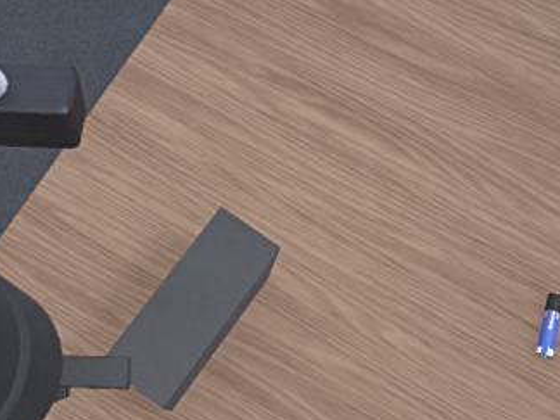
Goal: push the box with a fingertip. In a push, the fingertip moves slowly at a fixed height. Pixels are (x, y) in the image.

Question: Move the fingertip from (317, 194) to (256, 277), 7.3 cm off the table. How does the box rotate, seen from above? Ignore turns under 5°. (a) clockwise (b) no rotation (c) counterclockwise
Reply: a
